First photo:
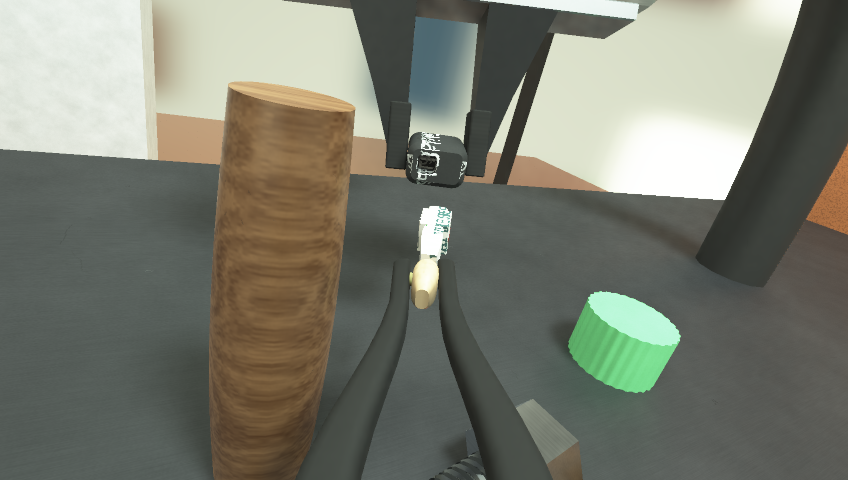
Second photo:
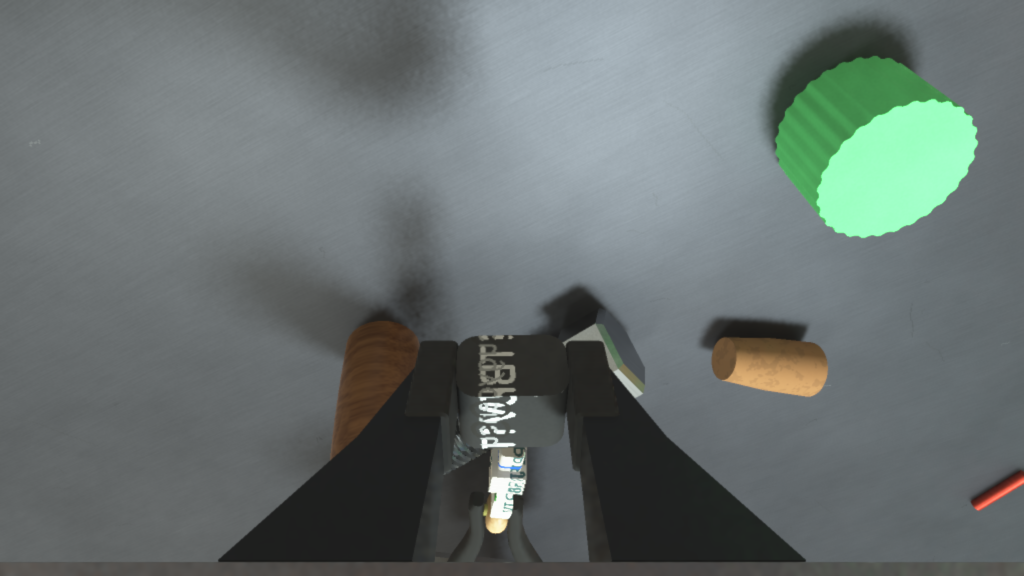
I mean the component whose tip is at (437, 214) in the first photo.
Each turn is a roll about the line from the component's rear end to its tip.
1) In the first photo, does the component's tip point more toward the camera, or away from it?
Away
